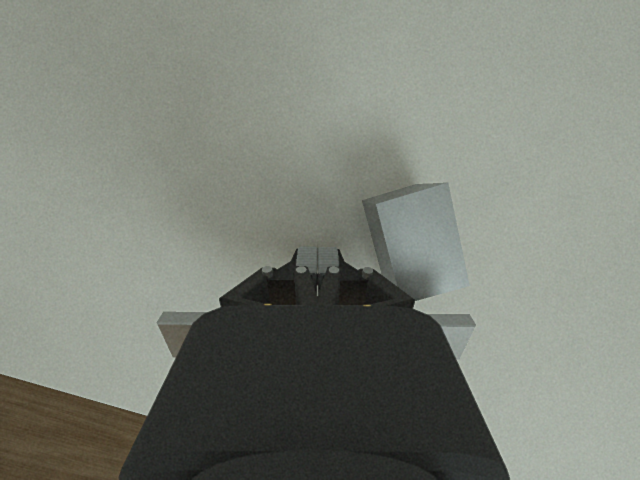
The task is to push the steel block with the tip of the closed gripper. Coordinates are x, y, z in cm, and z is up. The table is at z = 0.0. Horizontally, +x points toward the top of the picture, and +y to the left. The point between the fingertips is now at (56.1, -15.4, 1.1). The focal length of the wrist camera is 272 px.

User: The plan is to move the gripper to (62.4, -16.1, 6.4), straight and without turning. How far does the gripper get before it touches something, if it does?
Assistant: All the way

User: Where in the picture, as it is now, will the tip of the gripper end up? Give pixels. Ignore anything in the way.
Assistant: (340, 103)

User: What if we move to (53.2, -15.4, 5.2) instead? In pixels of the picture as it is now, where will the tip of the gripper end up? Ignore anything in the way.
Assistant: (317, 360)

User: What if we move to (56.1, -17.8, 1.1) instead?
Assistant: (362, 263)

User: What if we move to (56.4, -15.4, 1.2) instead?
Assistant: (317, 256)
